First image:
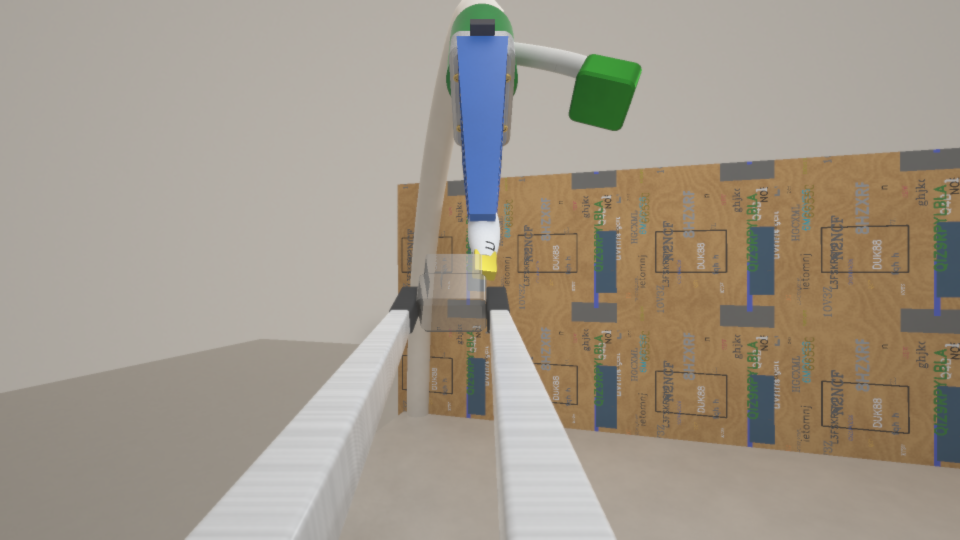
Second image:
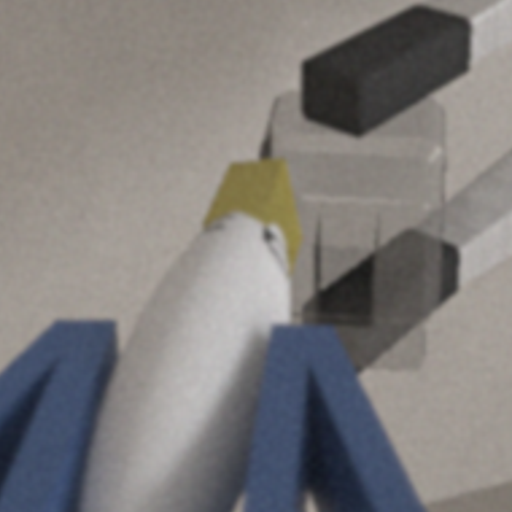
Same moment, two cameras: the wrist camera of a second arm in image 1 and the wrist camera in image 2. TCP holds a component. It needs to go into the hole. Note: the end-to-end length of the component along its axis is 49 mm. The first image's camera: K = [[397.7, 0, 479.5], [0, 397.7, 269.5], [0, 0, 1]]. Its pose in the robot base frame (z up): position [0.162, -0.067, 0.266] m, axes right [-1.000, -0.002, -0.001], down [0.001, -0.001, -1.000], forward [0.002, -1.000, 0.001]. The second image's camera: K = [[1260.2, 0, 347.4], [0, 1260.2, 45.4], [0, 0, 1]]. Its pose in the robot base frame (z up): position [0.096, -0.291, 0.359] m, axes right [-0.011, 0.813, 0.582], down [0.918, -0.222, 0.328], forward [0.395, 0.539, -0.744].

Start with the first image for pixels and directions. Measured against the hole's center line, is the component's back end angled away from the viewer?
Yes

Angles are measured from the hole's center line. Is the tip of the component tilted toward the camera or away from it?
toward

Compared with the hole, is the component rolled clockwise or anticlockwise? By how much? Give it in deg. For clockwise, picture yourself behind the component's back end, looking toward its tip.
10° anticlockwise

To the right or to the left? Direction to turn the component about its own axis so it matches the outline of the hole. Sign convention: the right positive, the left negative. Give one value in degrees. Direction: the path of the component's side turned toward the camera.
-10

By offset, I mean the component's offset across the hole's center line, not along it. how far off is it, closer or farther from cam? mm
farther, 7.3 mm

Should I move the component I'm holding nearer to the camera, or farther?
I should move it nearer.

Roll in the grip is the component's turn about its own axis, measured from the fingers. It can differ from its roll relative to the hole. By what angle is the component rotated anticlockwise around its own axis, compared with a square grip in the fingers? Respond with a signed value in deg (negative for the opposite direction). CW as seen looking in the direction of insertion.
10
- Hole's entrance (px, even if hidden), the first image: (454, 268)
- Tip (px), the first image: (484, 275)
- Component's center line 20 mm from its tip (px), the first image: (484, 242)
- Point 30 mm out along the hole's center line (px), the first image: (457, 216)
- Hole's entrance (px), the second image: (343, 286)
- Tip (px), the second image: (266, 199)
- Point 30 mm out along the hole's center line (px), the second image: (316, 488)
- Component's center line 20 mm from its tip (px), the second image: (223, 315)
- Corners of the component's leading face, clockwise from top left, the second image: (230, 162), (285, 157), (302, 235), (248, 240)
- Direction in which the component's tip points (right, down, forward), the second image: [0.13, -0.39, 0.91]
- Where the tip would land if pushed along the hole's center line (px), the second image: (270, 186)
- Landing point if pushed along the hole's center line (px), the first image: (484, 280)

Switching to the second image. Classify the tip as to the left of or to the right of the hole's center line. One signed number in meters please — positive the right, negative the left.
-0.0095

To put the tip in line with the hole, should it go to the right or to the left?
Right
